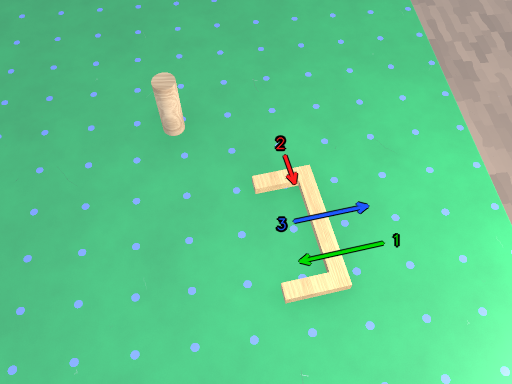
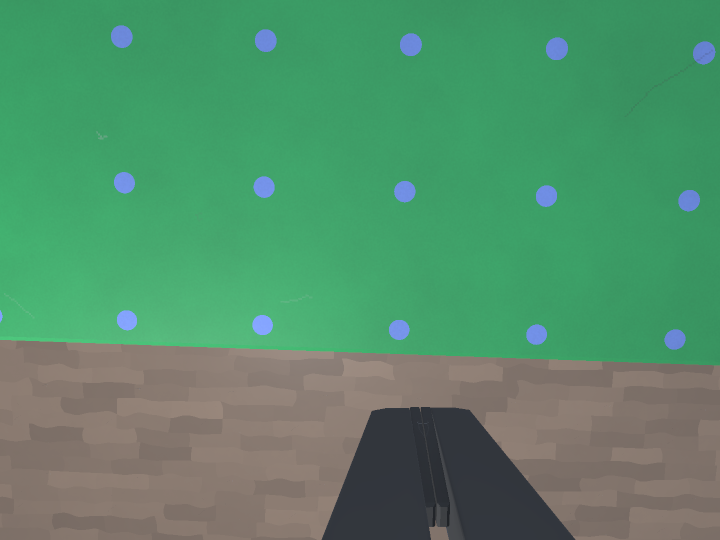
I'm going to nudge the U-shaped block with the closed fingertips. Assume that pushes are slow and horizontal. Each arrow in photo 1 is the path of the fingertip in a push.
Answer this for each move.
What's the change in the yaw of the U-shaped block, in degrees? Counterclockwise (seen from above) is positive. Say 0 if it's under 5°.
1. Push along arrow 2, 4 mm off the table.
0
